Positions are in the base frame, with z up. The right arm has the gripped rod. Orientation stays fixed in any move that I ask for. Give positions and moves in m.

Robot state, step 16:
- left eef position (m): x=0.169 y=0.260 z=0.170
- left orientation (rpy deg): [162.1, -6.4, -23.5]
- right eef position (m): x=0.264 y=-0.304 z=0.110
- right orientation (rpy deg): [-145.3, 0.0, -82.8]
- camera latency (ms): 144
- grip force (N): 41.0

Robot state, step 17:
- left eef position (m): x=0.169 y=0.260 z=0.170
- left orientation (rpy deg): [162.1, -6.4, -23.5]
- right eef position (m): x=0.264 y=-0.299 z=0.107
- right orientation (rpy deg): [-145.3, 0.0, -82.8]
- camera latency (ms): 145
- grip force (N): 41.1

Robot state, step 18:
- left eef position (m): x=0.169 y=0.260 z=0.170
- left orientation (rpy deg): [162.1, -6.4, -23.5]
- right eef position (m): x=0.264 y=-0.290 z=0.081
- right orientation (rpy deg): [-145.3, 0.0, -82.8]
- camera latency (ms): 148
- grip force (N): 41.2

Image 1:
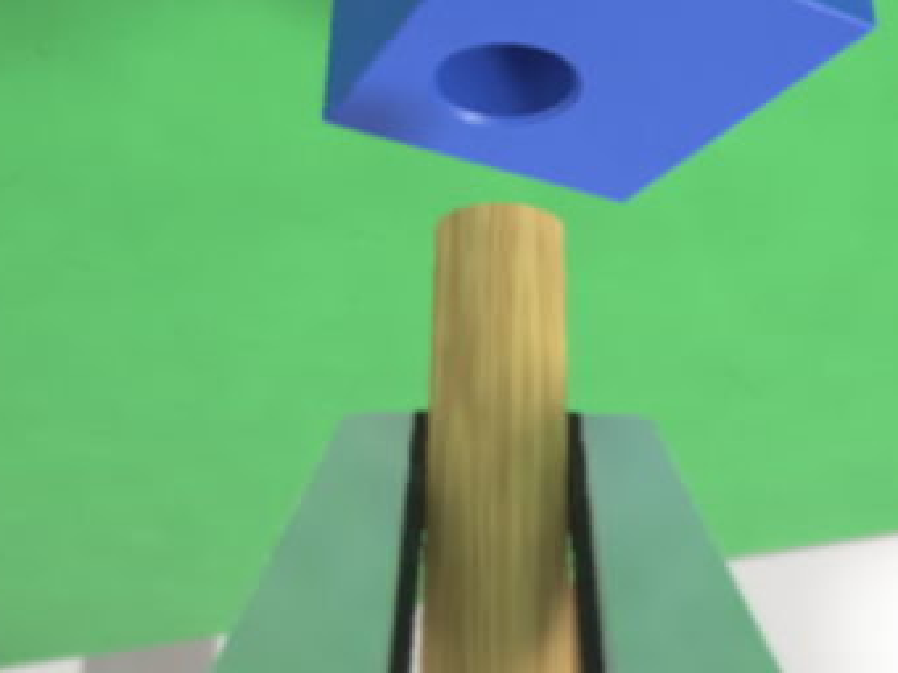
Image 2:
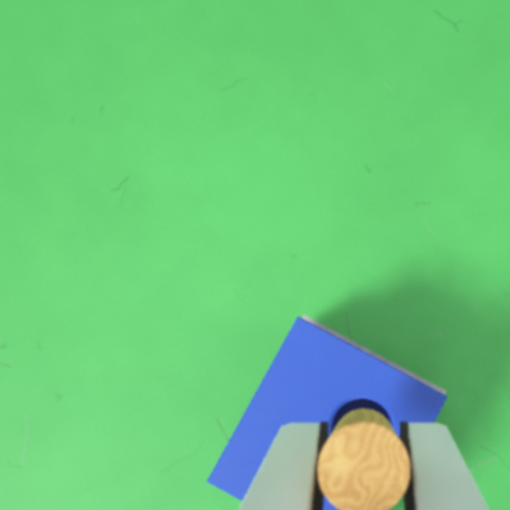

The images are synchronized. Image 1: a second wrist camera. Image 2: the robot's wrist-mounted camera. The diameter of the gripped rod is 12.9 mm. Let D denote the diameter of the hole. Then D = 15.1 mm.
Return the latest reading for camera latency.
148 ms
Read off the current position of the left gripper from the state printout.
x=0.169 y=0.260 z=0.170
